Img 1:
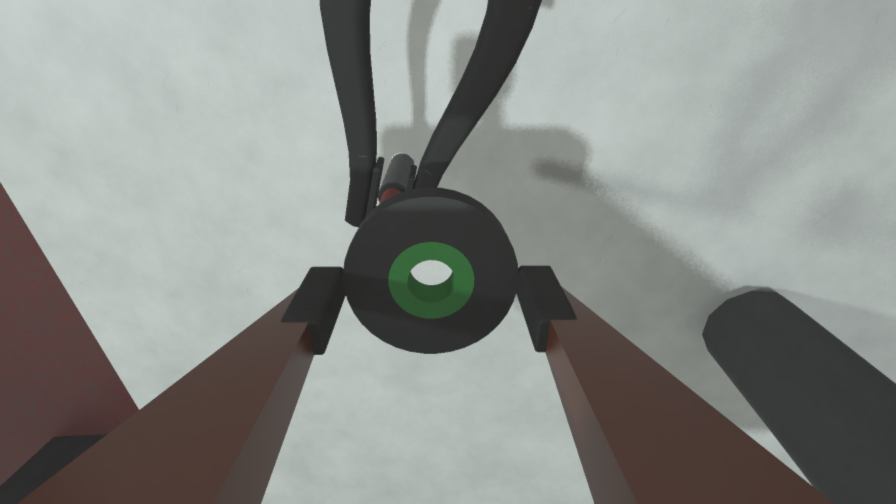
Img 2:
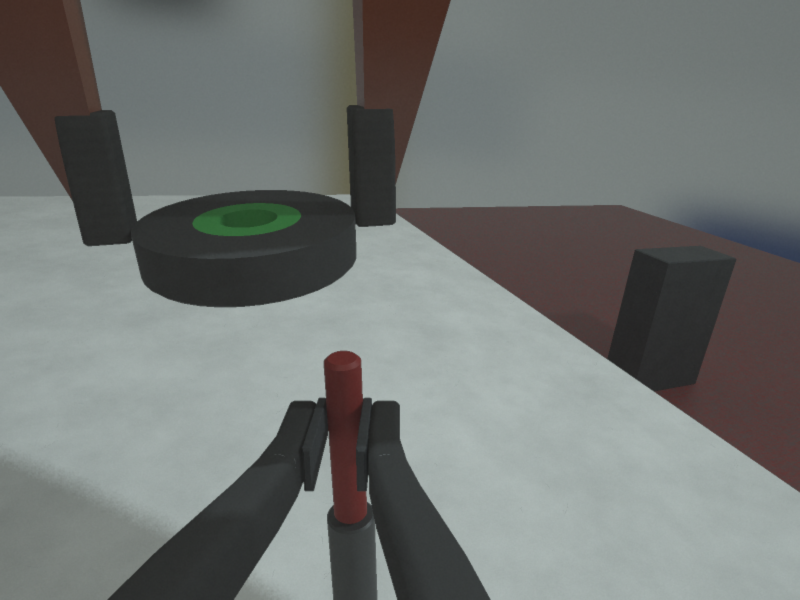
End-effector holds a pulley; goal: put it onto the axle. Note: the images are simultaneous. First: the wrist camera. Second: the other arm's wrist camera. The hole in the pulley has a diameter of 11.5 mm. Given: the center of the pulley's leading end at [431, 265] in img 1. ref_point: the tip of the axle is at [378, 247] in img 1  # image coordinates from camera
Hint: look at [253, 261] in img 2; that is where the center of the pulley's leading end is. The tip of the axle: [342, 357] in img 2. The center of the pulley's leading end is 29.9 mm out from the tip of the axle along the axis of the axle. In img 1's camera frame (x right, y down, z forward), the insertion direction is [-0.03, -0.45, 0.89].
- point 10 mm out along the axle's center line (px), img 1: [374, 261]
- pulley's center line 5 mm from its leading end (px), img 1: [431, 273]
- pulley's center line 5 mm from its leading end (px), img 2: [250, 238]
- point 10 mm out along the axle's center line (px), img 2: [340, 321]
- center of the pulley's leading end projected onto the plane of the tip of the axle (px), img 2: [268, 386]
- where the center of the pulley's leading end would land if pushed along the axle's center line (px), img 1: [432, 222]
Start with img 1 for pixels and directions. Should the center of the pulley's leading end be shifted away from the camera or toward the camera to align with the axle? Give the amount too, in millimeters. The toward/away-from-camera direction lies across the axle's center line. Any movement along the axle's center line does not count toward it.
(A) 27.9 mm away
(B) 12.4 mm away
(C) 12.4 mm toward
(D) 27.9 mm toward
B
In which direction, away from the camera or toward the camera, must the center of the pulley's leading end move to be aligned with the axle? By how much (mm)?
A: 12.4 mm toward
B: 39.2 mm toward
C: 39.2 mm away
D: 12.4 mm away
D
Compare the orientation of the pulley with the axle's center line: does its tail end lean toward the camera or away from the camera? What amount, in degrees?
toward, 3°
